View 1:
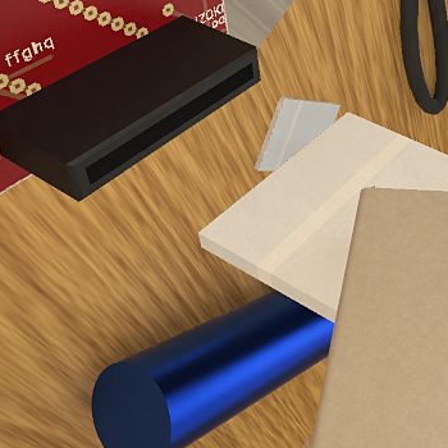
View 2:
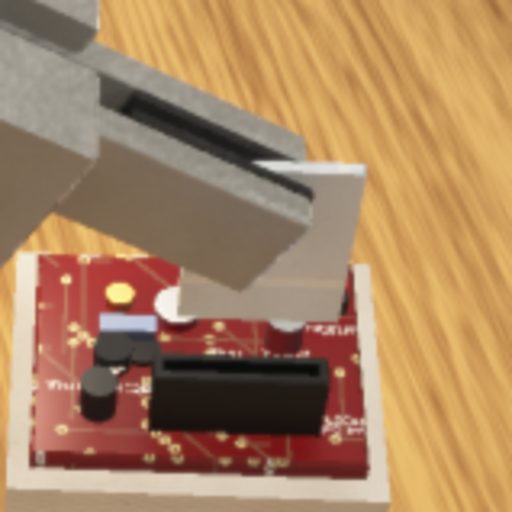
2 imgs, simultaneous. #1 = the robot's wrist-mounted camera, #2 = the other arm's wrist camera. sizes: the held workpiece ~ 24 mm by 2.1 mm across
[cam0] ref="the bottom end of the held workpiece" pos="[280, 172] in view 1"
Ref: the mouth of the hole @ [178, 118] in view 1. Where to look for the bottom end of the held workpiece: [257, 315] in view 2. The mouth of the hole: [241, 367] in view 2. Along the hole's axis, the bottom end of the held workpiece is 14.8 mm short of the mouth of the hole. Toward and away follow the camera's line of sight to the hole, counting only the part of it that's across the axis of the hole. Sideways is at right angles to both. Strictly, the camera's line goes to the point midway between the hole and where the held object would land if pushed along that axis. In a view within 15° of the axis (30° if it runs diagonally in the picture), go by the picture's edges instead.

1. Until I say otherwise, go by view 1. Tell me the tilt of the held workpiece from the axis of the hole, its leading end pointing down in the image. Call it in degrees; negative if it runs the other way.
0
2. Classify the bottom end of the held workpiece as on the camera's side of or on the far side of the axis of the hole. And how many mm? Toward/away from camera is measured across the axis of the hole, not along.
Far side, 1.9 mm
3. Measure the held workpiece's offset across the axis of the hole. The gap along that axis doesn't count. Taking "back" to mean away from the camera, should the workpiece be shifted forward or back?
forward
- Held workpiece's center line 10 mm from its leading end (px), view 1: [350, 206]
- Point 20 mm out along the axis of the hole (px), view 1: [310, 183]
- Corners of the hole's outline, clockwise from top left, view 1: [85, 168], [251, 62], [253, 77], [90, 185]
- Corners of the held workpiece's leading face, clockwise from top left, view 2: [176, 307], [337, 312], [338, 323], [176, 318]
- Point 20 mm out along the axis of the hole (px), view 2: [253, 283]
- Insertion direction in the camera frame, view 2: [0.00, 0.63, 0.78]
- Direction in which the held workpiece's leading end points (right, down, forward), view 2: [0.00, 0.64, 0.77]
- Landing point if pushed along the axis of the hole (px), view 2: [247, 376]
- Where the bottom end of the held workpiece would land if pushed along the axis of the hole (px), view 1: [187, 125]
